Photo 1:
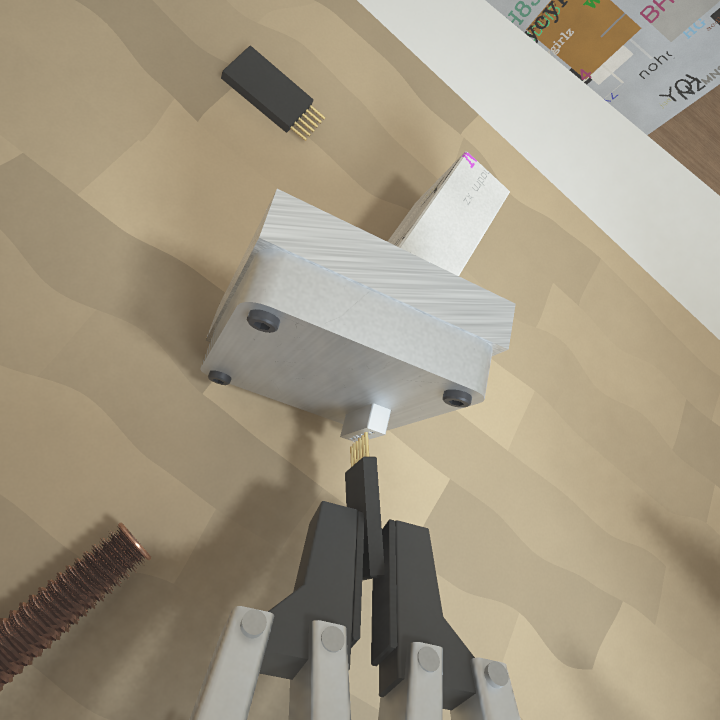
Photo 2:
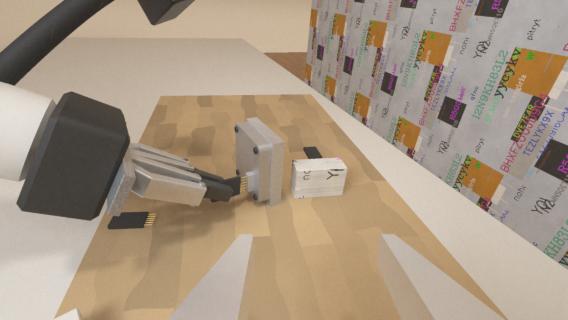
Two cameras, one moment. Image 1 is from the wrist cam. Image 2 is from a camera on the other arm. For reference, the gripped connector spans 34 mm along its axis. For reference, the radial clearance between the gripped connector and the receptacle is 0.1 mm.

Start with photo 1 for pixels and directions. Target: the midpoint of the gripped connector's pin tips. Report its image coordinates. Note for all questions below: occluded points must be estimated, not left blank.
(358, 439)
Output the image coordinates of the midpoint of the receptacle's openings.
(361, 435)
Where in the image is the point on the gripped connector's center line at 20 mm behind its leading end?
(363, 518)
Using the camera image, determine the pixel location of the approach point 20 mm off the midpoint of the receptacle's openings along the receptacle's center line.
(342, 512)
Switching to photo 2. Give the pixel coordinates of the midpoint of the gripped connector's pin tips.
(245, 183)
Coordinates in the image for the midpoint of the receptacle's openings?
(246, 182)
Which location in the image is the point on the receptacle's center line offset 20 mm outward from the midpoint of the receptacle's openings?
(225, 188)
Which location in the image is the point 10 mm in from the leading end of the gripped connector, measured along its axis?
(236, 186)
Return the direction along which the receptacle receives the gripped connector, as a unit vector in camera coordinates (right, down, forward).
[0.88, -0.20, 0.44]
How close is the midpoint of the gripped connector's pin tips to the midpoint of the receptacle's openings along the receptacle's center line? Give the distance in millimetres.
1.1 mm
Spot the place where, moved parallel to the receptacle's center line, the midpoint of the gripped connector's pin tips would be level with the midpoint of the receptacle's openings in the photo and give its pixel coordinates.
(246, 183)
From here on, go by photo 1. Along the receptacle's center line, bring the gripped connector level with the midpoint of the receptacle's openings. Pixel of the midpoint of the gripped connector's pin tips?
(359, 435)
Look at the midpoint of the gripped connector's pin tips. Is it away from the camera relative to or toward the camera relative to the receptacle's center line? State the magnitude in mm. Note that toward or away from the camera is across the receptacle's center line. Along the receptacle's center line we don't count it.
0.6 mm away
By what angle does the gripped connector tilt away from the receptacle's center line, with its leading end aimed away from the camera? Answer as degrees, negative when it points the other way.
4
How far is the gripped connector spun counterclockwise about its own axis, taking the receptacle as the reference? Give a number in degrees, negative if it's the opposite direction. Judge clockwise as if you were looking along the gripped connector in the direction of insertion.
8
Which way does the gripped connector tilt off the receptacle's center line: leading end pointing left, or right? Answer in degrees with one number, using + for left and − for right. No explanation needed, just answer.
17
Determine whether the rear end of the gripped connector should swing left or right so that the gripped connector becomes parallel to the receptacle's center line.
Left
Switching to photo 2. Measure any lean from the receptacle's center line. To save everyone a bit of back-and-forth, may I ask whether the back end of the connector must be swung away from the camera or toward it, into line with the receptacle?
Away
